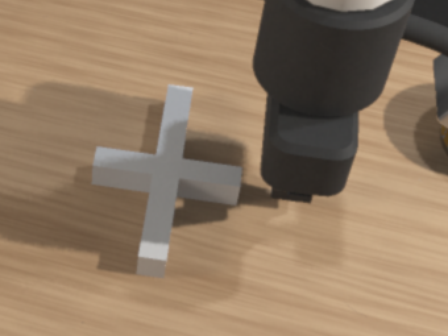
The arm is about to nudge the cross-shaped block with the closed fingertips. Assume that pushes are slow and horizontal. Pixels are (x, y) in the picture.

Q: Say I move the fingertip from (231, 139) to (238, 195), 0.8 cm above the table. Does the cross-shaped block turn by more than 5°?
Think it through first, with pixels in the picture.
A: In the picture, it goes mostly down.
The center of mass is at (166, 175).
The push's line passes right of the center of mass.
Pushing down, right of the center of mass, turns it clockwise.
Answer: Yes
